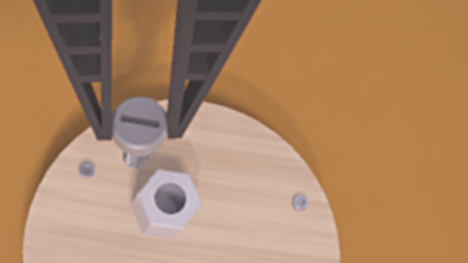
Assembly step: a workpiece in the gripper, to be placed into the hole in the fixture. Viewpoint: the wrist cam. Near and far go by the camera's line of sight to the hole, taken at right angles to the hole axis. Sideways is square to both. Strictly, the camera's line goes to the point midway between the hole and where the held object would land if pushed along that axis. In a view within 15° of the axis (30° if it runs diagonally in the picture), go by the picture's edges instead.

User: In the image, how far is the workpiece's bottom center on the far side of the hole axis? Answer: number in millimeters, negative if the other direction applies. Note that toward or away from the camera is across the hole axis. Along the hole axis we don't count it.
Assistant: 4
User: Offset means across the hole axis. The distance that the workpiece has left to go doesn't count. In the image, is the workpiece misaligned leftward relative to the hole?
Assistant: Yes
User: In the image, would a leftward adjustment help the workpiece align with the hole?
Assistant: No
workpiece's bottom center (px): x=135, y=156
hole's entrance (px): x=170, y=198
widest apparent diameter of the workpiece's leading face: 25 px
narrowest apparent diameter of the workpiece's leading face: 24 px
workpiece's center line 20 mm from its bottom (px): x=139, y=126
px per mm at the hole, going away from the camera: 4.2
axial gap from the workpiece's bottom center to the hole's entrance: 1 mm
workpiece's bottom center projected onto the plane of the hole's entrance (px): x=134, y=158
